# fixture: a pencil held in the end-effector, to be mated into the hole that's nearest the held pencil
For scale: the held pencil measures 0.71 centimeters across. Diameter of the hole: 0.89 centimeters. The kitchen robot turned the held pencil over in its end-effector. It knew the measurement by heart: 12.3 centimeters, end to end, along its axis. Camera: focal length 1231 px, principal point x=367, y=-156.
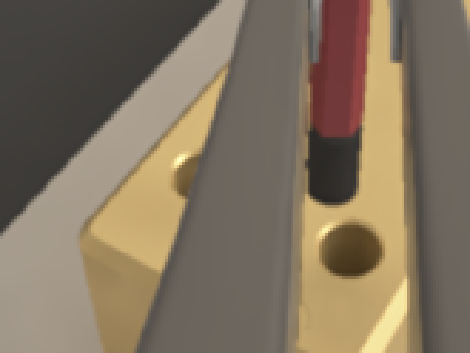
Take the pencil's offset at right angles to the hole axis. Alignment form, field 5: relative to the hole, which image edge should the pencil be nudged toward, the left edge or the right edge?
Right edge

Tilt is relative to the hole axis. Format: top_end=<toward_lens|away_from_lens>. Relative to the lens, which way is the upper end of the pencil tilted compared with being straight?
top_end=away_from_lens

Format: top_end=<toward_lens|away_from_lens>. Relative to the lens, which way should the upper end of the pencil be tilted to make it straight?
top_end=toward_lens

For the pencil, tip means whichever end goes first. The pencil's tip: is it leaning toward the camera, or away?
toward

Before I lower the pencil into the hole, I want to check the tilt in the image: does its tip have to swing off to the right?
Yes

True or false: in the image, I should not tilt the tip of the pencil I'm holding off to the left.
True

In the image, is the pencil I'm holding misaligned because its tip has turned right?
No

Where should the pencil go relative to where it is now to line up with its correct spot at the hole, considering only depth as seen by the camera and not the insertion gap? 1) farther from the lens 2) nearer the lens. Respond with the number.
2

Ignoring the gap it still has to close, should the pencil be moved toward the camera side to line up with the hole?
Yes

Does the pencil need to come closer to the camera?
Yes.
